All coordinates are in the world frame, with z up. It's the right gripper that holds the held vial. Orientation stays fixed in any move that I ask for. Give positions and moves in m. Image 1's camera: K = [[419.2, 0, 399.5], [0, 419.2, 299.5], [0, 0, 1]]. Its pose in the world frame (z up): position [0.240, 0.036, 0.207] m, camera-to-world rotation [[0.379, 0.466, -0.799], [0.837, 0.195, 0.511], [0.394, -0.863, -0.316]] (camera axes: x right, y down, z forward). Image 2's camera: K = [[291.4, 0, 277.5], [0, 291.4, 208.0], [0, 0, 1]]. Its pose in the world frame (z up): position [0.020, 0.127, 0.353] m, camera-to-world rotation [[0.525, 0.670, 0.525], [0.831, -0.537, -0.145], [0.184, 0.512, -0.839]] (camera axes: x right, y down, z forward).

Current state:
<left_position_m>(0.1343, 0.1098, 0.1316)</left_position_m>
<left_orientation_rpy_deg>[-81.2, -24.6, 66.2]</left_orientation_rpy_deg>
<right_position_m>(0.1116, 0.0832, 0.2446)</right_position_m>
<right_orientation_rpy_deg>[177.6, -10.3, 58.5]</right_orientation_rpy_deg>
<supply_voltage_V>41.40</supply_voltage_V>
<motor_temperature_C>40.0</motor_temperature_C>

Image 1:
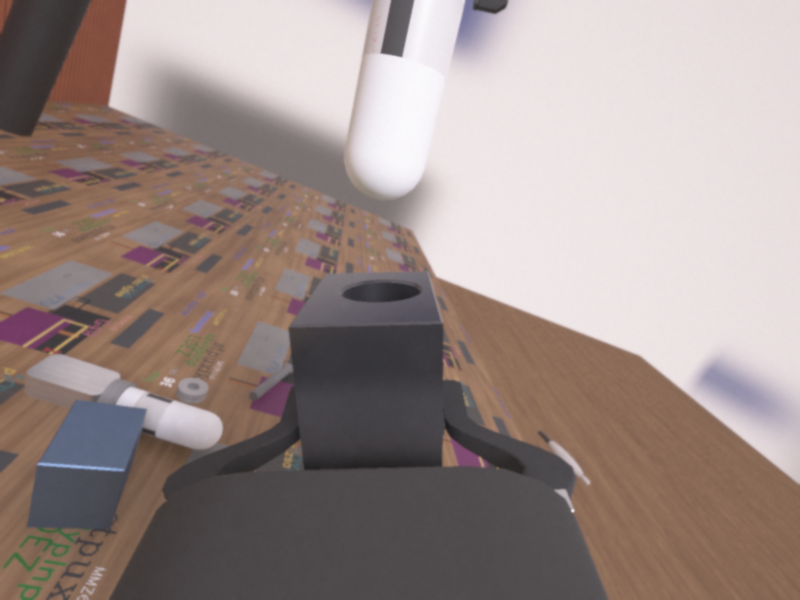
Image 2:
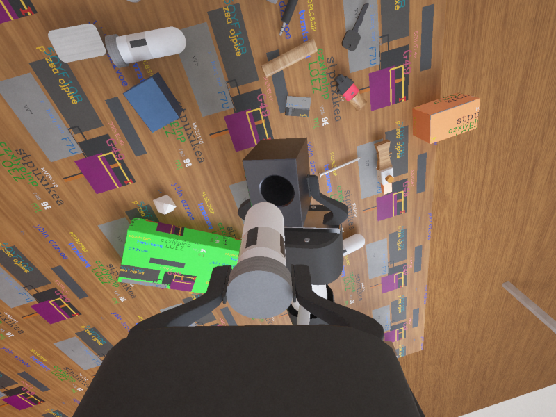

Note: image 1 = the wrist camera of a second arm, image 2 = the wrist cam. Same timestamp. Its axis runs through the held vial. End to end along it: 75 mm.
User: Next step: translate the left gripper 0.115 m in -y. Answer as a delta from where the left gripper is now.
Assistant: (0.0000, -0.1150, 0.0000)
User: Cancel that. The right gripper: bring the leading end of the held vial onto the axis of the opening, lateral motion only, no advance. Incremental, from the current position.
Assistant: (0.0003, 0.0003, 0.0002)
